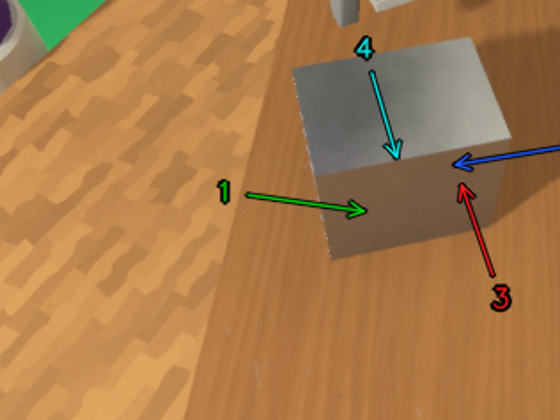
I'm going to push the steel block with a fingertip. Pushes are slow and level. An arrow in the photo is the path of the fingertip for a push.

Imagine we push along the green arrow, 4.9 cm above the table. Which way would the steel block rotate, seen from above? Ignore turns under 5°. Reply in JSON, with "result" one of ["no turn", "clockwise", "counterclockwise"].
{"result": "counterclockwise"}
